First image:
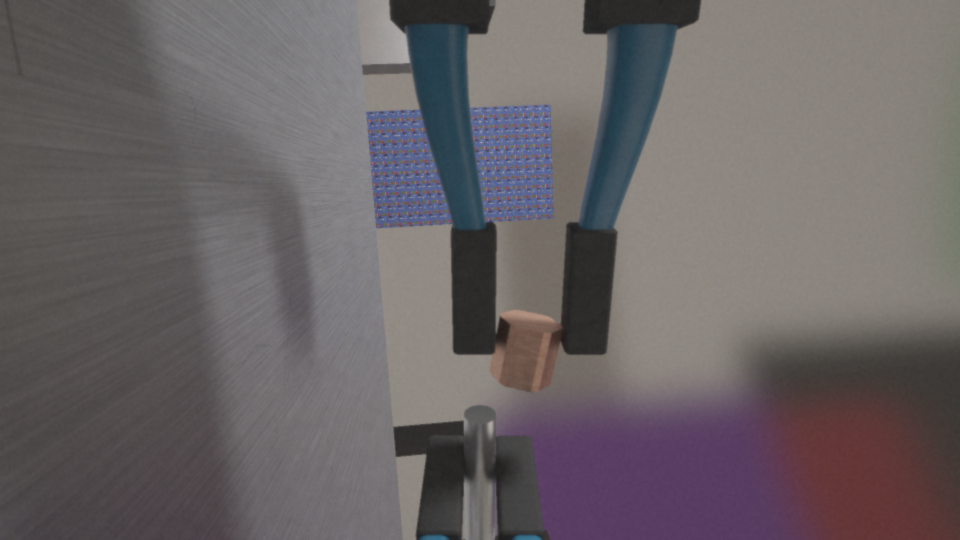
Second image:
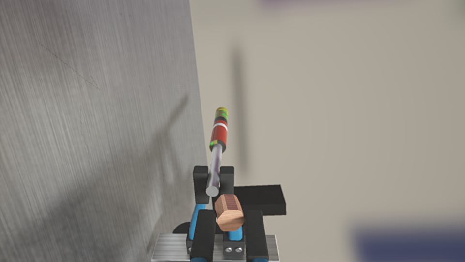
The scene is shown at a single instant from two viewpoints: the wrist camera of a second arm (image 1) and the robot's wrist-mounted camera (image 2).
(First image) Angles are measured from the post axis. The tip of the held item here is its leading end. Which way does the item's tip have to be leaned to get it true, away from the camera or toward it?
Away

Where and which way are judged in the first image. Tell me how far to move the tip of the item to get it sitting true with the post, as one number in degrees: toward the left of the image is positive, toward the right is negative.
-10°

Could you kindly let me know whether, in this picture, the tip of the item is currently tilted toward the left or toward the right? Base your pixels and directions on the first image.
The tip is tilted toward the left.
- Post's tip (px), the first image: (479, 414)
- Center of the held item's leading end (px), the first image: (519, 377)
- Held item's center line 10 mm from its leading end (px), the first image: (527, 337)
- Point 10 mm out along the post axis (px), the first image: (479, 377)
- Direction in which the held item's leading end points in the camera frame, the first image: [-0.18, 0.96, 0.21]
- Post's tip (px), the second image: (212, 191)
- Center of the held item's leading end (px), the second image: (227, 204)
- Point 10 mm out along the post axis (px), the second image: (210, 202)
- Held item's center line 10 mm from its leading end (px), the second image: (229, 215)
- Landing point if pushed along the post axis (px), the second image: (227, 192)
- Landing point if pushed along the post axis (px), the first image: (518, 415)
